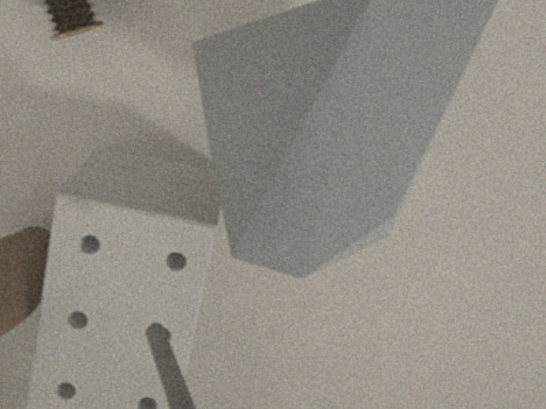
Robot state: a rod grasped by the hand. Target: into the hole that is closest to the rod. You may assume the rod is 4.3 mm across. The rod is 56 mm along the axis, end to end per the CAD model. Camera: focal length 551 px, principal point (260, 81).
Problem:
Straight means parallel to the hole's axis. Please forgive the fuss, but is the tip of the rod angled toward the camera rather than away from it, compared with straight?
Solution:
No
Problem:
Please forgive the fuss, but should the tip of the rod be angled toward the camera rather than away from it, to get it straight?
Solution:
Yes
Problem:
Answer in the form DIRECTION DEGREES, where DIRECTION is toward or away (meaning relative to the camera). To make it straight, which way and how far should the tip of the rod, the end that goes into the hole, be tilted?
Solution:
toward 14.7
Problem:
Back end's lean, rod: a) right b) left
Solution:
a
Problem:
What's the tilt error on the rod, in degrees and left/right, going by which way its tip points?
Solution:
17.3° left
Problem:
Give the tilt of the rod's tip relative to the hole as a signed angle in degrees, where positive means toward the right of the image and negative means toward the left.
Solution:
-17.3°
